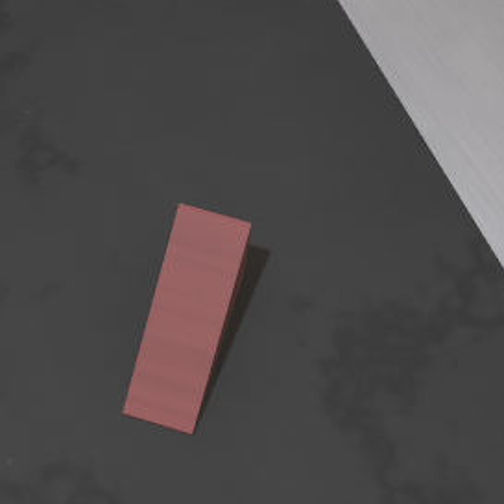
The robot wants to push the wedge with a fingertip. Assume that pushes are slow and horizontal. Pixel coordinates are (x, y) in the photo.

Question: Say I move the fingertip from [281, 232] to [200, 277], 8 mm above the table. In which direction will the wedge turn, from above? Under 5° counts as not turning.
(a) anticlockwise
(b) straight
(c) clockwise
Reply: a

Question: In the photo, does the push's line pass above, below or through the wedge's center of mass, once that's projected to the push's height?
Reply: Above it

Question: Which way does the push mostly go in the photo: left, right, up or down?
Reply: left
